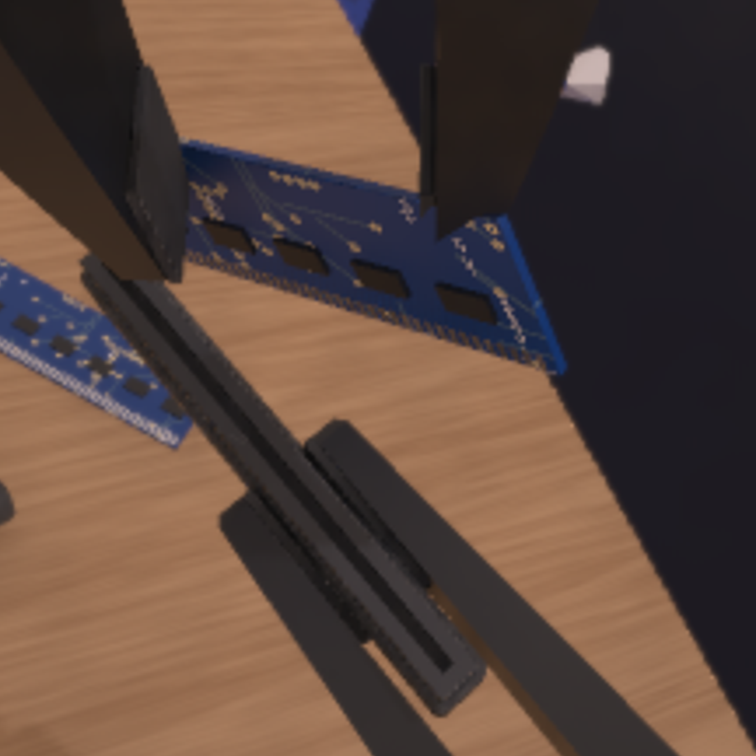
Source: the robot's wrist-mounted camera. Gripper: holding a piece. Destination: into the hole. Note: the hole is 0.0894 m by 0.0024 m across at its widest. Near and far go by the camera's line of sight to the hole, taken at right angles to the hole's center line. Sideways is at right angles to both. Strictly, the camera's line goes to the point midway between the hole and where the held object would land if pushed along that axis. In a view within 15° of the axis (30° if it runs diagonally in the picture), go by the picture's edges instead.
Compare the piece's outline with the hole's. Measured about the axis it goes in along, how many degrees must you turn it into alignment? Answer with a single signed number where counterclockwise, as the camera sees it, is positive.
-21 degrees

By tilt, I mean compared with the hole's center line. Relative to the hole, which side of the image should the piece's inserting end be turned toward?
Left

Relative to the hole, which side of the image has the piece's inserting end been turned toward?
Right

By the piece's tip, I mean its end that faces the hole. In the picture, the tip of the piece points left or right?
right

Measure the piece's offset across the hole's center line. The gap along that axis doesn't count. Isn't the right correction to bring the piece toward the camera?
Yes

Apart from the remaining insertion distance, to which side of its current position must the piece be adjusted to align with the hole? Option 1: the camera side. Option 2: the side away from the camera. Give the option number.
1

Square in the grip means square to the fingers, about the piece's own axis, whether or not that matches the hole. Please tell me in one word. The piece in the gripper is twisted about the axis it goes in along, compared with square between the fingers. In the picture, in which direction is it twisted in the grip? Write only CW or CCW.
CW

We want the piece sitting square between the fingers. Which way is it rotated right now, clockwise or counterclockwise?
Right now it's rotated clockwise, by 31°.

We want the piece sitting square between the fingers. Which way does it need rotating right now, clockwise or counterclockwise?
It needs rotating counterclockwise, by 31°.

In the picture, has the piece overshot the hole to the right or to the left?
It has overshot to the right.

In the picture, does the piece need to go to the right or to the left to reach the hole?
It needs to go to the left.

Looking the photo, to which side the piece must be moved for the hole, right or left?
Left

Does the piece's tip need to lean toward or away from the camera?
It needs to lean away from the camera.

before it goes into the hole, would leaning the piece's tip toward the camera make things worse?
yes
